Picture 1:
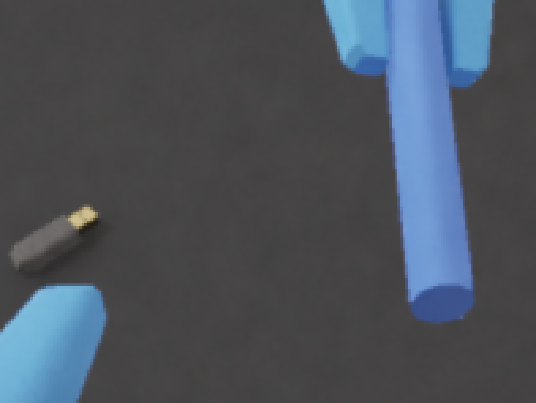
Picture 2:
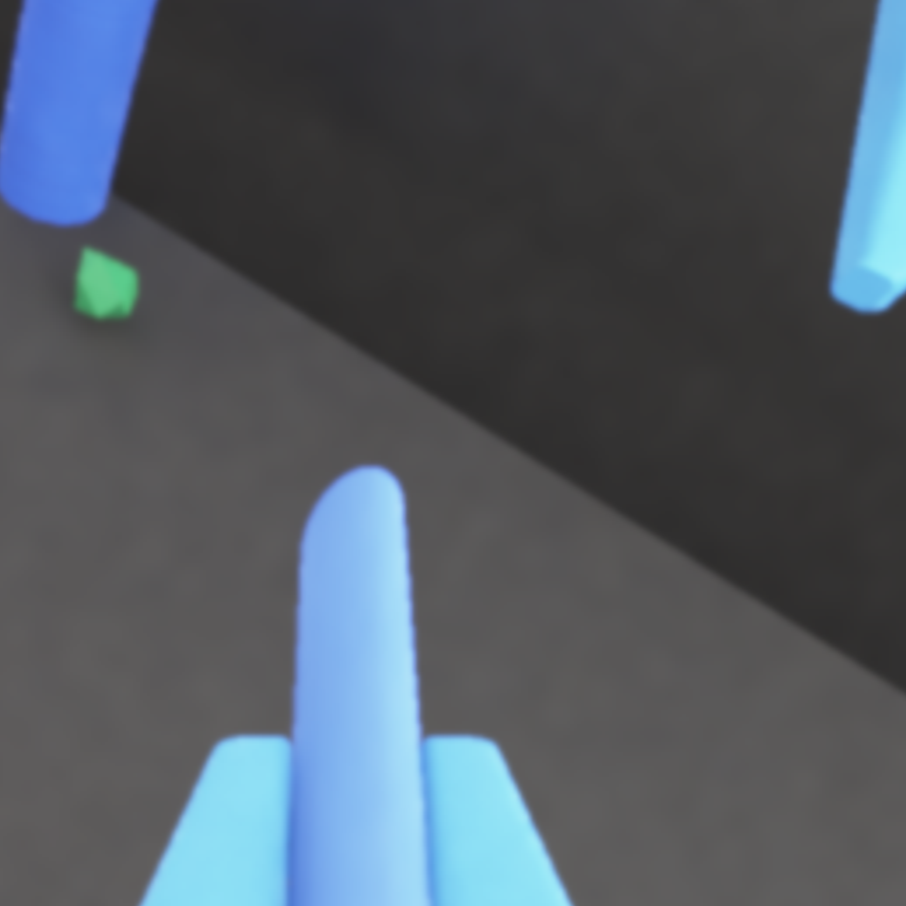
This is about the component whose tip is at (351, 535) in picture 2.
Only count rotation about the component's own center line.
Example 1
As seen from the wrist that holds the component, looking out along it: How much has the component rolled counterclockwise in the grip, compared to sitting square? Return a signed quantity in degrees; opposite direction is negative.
-21

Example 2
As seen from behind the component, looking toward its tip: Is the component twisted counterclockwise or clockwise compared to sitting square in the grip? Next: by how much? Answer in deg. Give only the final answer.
21° clockwise

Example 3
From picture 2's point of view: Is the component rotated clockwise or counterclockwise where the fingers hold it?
Clockwise
